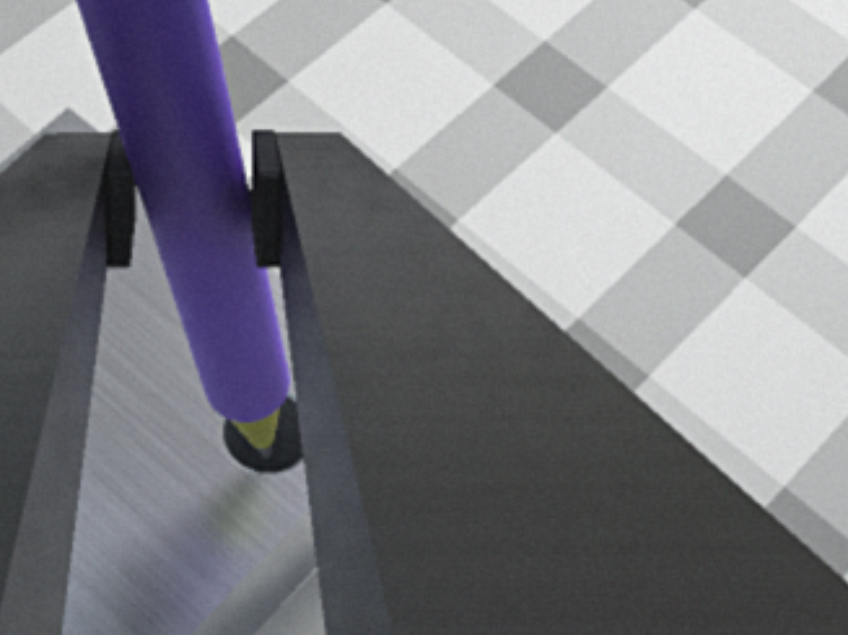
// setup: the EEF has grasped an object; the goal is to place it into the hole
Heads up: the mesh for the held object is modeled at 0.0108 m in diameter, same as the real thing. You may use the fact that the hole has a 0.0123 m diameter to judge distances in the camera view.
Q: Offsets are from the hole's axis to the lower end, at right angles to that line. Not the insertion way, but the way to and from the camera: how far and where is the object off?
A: 4.3 mm too close to the camera
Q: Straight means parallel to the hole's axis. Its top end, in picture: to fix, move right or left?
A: right
